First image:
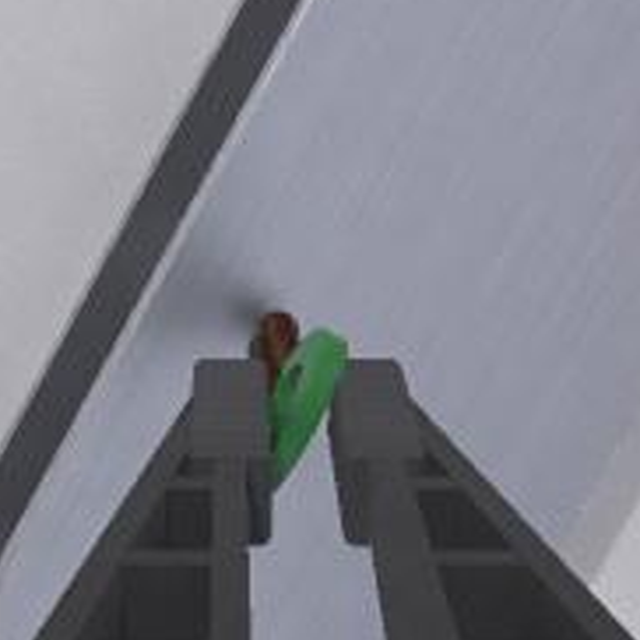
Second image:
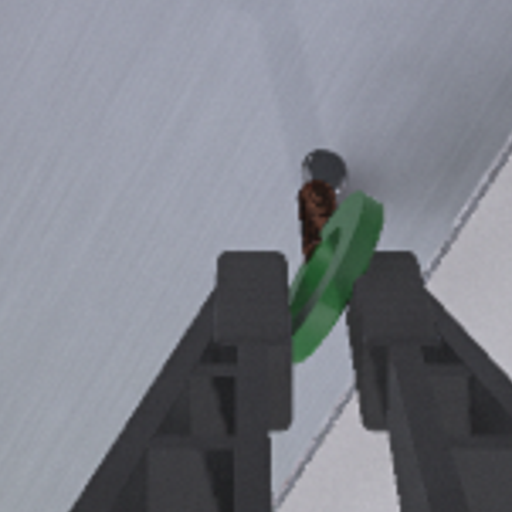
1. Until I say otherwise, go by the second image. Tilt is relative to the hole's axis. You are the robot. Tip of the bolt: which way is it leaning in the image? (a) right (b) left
b

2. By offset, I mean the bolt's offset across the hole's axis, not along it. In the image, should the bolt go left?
No

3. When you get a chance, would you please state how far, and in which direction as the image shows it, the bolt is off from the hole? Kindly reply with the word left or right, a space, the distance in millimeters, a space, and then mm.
left 1 mm

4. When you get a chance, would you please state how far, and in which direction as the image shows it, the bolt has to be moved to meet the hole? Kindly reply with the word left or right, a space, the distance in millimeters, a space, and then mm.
right 1 mm

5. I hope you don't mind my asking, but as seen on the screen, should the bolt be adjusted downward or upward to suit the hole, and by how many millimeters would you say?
Upward, 2 mm

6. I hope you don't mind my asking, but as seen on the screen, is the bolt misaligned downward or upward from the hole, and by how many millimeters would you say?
Downward, 2 mm

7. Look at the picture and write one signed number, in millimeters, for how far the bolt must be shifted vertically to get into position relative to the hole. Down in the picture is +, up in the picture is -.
-2 mm
